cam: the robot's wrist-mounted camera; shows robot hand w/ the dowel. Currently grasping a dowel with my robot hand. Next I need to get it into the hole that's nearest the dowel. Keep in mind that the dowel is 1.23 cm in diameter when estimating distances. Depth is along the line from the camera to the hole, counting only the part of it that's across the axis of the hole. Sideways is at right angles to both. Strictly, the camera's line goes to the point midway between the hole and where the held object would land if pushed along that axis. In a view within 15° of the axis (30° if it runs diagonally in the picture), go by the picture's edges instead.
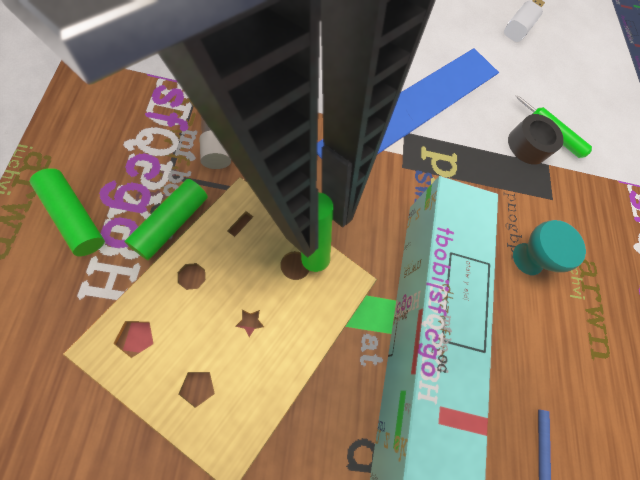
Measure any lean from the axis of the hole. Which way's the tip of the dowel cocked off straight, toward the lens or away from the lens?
Toward

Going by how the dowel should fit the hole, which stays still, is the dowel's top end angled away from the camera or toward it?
The top end is angled 6 degrees away from the camera.

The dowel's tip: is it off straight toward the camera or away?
Toward, by 6°.

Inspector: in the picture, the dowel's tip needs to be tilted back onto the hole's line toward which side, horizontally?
Left

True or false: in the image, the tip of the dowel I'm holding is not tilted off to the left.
True

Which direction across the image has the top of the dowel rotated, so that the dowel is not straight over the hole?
Left

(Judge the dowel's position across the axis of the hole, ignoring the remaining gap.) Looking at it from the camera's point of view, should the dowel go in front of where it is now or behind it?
front

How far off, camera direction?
4.5 mm too far from the camera.

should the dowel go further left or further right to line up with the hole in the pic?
further left

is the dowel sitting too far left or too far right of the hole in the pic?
too far right
